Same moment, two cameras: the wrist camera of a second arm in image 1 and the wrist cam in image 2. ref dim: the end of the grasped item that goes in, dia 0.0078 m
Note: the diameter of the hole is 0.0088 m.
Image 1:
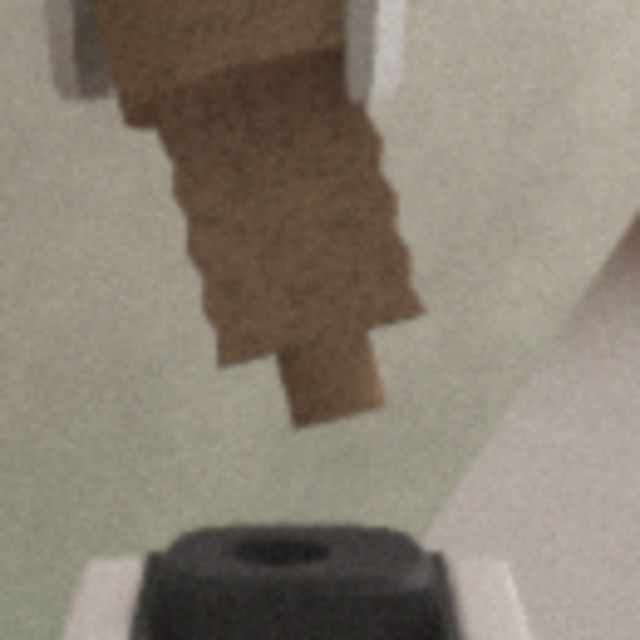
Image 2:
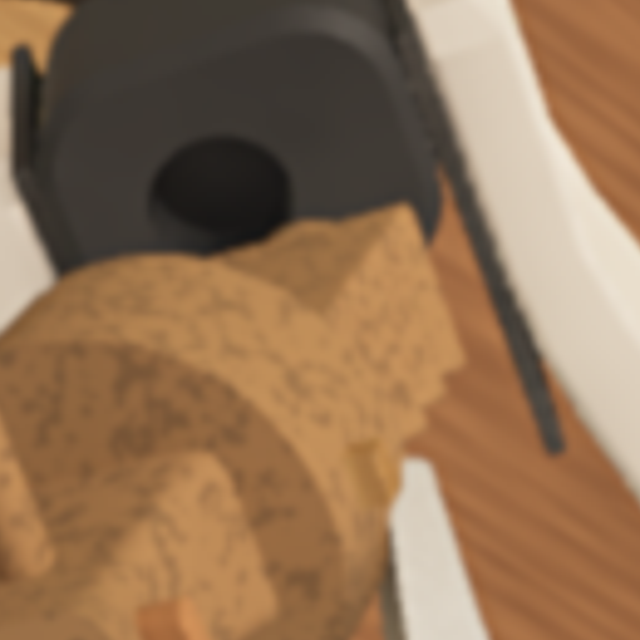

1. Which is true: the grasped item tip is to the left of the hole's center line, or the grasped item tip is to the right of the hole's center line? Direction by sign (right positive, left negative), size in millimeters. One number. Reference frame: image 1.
5.1
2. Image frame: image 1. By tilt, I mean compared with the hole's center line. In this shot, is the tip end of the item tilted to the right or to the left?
It's tilted to the right.
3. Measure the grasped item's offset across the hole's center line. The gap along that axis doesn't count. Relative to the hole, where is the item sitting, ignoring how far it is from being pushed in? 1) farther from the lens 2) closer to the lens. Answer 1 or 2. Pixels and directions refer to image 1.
2
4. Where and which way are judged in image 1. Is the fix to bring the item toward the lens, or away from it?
Away from the lens, 1.9 mm.
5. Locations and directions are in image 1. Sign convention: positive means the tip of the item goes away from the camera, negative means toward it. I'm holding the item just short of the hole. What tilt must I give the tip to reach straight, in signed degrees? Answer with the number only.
10
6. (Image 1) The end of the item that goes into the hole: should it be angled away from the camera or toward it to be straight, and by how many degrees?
Away from the camera, 10°
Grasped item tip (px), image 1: (341, 418)
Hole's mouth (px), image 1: (278, 551)
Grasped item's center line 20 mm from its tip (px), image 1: (278, 177)
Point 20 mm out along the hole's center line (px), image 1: (278, 311)
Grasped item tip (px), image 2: (321, 285)
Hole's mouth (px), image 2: (221, 205)
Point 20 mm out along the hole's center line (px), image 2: (228, 350)
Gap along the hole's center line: 11.6 mm
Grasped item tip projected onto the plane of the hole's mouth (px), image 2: (312, 205)
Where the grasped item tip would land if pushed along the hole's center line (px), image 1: (340, 557)
